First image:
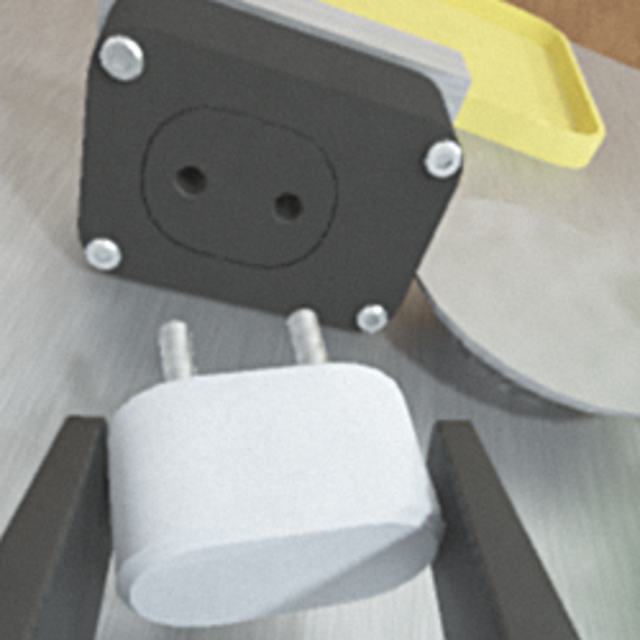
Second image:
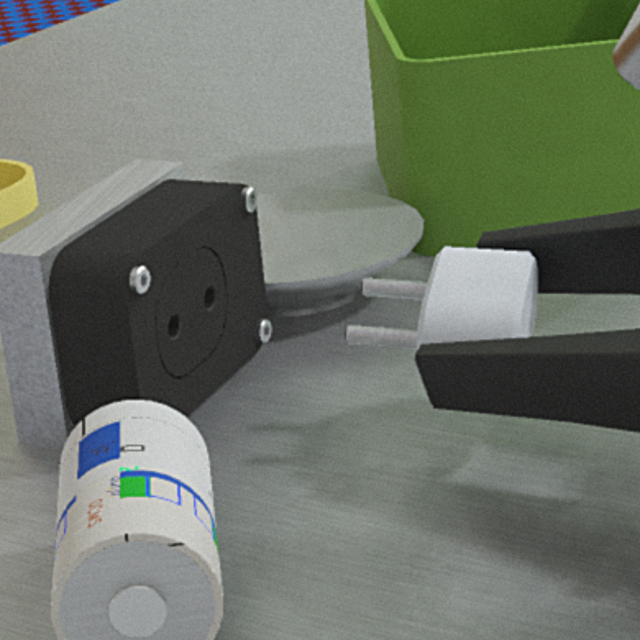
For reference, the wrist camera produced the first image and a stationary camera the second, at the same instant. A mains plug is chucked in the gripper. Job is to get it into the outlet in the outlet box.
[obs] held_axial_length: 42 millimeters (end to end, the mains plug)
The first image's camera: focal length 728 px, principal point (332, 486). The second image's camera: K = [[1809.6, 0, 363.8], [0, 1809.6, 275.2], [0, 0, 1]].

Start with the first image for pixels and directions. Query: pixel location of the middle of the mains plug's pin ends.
(239, 324)
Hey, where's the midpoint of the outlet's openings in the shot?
(240, 195)
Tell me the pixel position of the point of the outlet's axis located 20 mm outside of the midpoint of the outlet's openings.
(236, 253)
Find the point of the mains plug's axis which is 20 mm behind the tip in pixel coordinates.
(259, 429)
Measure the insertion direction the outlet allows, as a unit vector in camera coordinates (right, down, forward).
[-0.05, -0.77, 0.64]
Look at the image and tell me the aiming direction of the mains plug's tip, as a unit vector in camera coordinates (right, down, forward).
[-0.21, -0.82, 0.53]
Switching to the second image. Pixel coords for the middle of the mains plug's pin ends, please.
(354, 310)
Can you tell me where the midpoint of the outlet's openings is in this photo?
(192, 312)
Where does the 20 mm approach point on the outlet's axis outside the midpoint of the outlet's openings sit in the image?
(262, 319)
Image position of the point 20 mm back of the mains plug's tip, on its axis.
(435, 315)
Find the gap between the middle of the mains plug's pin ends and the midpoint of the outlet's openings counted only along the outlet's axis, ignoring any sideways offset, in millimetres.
45.4 mm
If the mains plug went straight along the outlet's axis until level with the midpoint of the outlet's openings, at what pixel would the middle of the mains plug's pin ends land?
(191, 295)
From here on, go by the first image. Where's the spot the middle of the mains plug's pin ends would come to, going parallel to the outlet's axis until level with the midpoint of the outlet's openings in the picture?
(246, 173)
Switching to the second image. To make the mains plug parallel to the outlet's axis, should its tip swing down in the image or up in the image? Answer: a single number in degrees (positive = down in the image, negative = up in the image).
-1
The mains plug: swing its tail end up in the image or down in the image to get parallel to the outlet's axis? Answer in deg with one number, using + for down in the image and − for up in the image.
1
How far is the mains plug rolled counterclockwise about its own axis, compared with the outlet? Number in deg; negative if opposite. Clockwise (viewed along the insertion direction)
14
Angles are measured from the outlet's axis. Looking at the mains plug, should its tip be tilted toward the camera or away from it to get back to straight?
away
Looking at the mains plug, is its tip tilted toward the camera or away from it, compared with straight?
toward
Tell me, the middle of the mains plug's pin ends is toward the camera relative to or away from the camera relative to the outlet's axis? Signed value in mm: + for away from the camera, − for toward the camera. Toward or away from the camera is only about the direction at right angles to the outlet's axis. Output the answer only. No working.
-1.8
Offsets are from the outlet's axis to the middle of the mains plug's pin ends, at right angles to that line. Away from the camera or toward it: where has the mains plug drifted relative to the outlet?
Toward it
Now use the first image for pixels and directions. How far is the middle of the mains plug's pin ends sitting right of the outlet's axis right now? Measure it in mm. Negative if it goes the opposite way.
1.0
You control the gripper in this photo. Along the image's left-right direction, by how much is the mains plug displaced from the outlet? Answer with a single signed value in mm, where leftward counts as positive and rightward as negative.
-1.0 mm
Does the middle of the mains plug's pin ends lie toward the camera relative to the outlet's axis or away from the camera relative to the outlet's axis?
Toward
